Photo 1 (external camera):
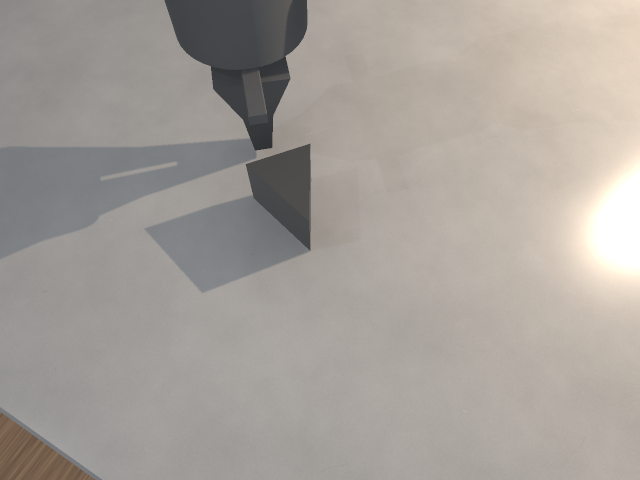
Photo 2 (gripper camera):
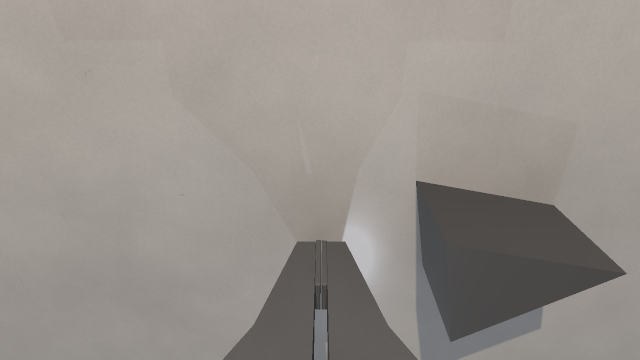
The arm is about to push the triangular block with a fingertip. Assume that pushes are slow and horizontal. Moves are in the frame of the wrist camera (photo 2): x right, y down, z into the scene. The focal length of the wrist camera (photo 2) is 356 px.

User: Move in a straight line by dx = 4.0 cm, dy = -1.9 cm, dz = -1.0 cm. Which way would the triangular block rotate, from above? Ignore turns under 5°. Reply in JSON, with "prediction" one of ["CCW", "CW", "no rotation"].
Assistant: {"prediction": "CW"}

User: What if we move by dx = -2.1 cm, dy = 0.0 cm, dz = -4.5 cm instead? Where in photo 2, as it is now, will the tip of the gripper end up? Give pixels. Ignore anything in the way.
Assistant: (231, 290)

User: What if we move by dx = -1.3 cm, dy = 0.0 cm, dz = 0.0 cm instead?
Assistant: (285, 252)
